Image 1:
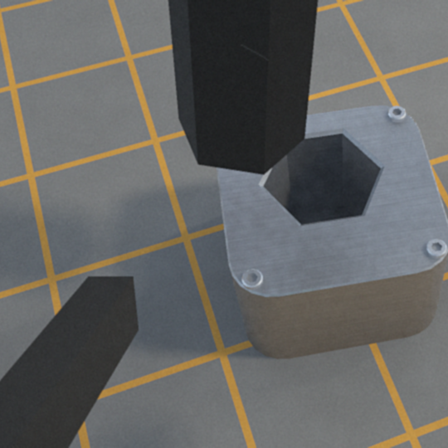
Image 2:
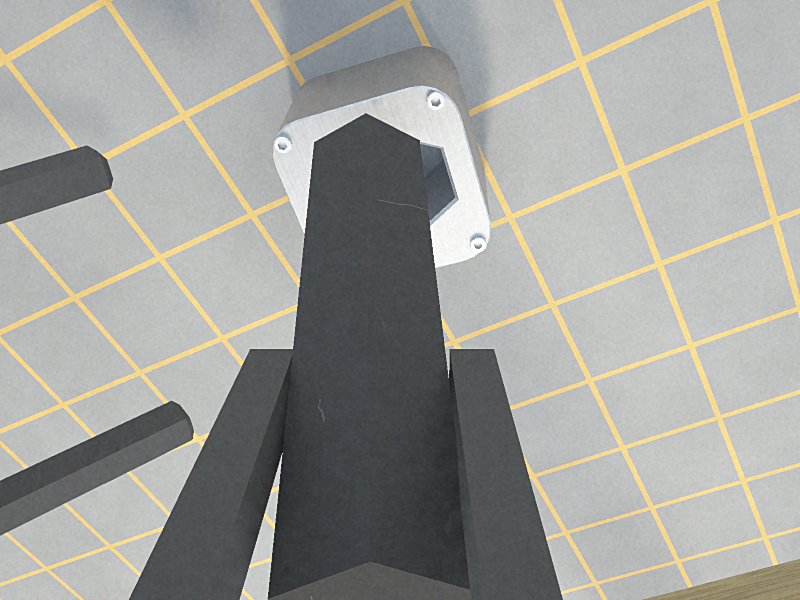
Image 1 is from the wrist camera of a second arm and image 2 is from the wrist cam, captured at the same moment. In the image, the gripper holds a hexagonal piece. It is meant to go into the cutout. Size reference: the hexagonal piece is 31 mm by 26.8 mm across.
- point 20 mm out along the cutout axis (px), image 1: [320, 128]
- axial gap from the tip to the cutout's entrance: 27 mm
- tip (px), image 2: [367, 167]
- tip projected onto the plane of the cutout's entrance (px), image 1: [252, 191]
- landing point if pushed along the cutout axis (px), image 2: [375, 129]
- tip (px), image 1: [241, 128]
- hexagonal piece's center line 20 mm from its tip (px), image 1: [242, 67]

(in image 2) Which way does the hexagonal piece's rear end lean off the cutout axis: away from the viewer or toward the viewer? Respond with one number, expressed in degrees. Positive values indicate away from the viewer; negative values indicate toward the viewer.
5

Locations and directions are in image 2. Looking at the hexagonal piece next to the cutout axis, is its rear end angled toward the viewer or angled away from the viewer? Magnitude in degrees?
5° away
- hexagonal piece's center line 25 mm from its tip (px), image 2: [368, 221]
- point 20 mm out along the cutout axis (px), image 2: [399, 217]

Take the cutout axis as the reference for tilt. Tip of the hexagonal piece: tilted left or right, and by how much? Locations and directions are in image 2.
Left by 5°

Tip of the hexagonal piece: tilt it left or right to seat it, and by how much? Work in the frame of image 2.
Right by 5°

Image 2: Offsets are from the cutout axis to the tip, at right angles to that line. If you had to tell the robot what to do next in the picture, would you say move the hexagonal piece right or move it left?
I'd say move it right.

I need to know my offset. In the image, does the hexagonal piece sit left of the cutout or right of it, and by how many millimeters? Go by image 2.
Left of it, 10 mm

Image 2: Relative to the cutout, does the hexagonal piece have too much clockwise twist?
Yes.

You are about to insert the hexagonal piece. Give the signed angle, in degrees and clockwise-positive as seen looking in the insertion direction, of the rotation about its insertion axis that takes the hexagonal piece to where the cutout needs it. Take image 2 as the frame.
-17°

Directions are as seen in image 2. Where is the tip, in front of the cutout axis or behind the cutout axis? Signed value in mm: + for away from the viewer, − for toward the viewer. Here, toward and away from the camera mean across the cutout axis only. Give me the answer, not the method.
-17

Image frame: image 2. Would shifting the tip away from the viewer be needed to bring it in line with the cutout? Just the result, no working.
yes
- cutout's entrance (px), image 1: [322, 175]
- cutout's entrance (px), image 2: [402, 187]

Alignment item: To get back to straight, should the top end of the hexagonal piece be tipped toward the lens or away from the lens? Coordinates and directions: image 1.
The top end should be tipped 3° toward the lens.

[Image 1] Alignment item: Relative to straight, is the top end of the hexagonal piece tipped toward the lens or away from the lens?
The top end is tipped 3° away from the lens.

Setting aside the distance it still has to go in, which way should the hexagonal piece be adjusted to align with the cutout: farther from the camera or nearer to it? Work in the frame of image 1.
Farther
